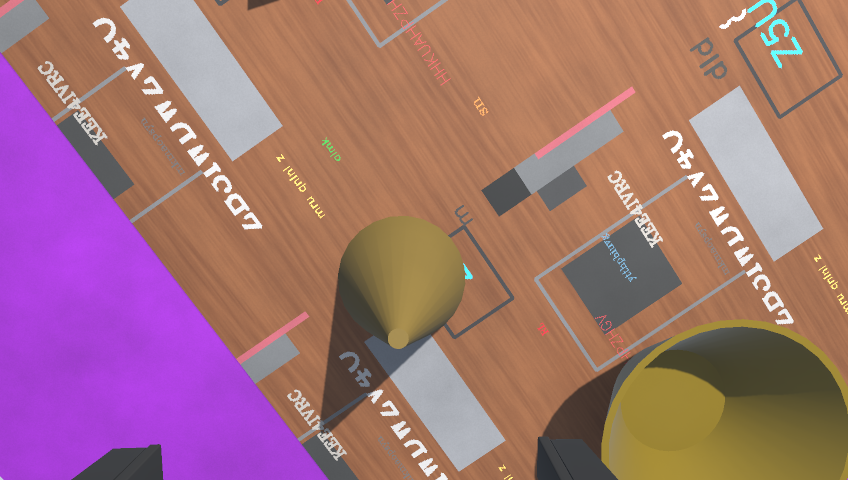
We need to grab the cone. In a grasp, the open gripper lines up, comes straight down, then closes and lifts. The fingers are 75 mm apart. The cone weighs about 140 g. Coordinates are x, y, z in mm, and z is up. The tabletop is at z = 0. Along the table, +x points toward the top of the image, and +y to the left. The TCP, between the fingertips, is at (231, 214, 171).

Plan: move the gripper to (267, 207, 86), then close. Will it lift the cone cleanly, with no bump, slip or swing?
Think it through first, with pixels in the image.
Open fingertips: (293, 238) and (497, 236)
Their height above the table: 86 mm
Way in: clear.
Between the pads: nothing. They close 18 mm to the side of it.
Answer: No

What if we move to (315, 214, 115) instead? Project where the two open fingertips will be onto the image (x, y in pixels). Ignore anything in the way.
(241, 86) and (494, 87)

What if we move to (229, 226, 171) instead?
(101, 471) and (476, 463)

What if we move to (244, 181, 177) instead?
(326, 409) and (721, 402)
